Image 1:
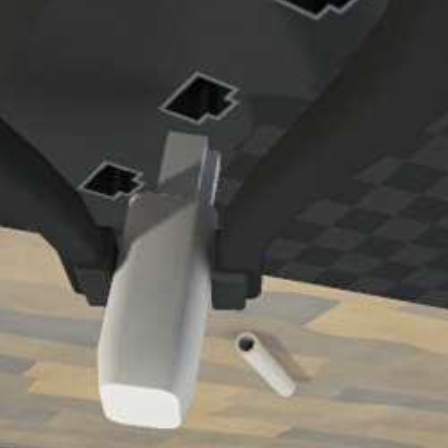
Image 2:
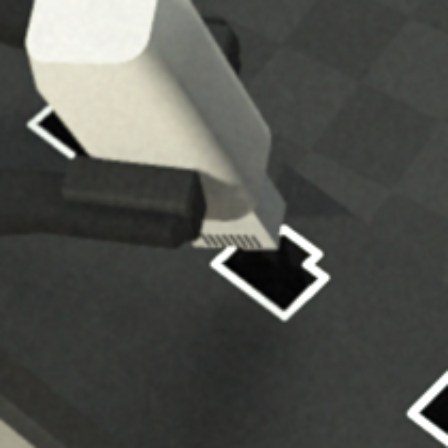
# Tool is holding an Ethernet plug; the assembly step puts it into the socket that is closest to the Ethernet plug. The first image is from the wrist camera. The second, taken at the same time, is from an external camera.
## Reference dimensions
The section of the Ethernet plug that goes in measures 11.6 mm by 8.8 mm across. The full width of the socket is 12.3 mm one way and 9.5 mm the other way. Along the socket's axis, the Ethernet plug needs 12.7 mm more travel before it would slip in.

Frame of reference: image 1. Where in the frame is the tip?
x=188, y=155

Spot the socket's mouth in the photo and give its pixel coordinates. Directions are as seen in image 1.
x=197, y=99

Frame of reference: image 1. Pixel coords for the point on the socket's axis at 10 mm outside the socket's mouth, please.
x=196, y=148

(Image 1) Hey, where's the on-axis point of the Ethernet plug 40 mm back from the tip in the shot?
x=151, y=353

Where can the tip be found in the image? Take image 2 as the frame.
x=241, y=226

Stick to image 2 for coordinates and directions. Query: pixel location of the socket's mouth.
x=269, y=271

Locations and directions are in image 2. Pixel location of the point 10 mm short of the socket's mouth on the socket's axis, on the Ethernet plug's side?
x=260, y=230

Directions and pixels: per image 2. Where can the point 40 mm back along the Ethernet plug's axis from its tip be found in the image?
x=125, y=62

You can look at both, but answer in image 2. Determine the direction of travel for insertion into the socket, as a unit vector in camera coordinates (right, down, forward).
[-0.01, 0.42, 0.91]

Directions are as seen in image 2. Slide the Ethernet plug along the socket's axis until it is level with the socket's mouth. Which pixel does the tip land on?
x=254, y=277

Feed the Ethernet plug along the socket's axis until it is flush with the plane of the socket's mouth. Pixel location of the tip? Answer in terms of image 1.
x=190, y=92

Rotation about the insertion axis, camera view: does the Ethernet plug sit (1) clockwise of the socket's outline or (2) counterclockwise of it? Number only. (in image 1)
2

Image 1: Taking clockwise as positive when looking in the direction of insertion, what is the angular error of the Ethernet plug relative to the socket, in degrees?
-32.6°

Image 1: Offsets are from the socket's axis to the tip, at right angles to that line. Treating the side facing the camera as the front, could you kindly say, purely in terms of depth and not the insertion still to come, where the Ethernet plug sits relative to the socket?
In front of it

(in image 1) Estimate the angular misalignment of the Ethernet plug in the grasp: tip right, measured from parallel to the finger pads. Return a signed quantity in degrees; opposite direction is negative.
6.2

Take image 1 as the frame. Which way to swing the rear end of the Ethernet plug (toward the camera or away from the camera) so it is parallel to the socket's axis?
Away

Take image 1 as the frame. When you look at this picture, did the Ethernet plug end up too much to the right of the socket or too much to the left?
left

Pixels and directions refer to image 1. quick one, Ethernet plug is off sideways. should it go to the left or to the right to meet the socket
to the right

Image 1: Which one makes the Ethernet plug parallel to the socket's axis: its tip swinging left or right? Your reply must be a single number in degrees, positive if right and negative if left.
-7.3

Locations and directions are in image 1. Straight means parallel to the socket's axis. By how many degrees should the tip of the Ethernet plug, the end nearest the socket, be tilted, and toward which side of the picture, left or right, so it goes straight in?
7.3° to the left

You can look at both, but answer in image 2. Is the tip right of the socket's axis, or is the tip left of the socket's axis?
Left
